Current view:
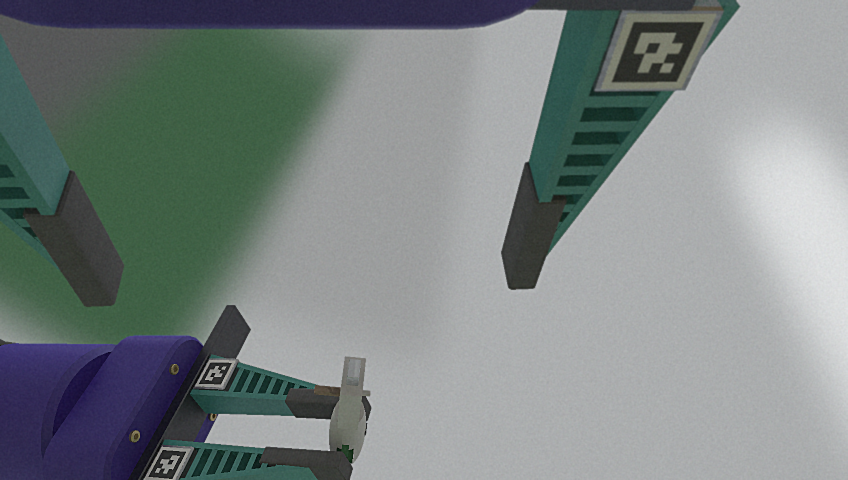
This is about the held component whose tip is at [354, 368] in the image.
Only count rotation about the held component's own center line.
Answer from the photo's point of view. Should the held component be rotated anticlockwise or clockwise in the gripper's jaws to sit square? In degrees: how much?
11° clockwise

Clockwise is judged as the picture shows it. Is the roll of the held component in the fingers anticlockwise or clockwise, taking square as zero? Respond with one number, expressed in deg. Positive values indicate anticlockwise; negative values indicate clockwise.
11

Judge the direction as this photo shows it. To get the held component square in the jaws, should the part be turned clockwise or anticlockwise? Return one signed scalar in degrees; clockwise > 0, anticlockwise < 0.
11
